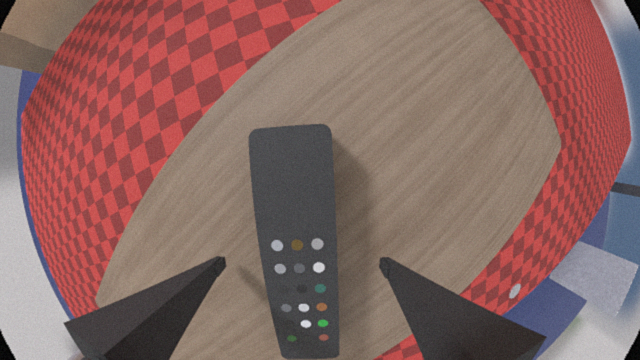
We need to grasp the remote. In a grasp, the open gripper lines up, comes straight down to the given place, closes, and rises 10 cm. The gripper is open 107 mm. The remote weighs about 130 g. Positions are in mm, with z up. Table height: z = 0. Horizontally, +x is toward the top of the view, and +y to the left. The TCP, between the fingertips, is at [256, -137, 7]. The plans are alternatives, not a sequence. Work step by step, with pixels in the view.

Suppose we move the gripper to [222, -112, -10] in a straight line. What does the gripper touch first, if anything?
Path of the gripper's tip: [300, 265] to [272, 290]
Height above the table: 7 mm to -10 mm
After 19 mm, a finger hits the table at [361, 271].
Answer: The table

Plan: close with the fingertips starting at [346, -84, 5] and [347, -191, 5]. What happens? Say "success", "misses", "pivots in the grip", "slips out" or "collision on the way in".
Open fingertips: [218, 130] and [384, 127]
Their height above the table: 5 mm
Way in: clear.
The fingers overlap it by 13 mm from their tips.
They meet a corner or a slope.
That's too steep for friction to hold.
Answer: slips out

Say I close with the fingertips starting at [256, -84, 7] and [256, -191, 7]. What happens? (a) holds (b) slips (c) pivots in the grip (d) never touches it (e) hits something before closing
Open fingertips: [226, 261] and [379, 262]
Their height above the table: 7 mm
Way in: clear.
The fingers overlap it by 12 mm from their tips.
Width at the pads: 47 mm
Once gripped, the pads press on it head-on.
Weight: about 130 g
Center of mass: [300, 266], 1 mm horizontally from the middle of where it's gripped
The pads can hold that.
Answer: a

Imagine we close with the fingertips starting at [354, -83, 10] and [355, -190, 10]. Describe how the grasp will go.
Open fingertips: [214, 117] and [384, 114]
Their height above the table: 10 mm
Way in: clear.
Between the pads: nothing. They close 4 mm to the side of it.
Answer: The fingers miss it, and close on air.

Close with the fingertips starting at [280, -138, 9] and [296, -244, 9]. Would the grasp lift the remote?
Open fingertips: [301, 233] and [453, 204]
Their height above the table: 9 mm
Way in: a finger hits the remote at [301, 244].
Answer: No.
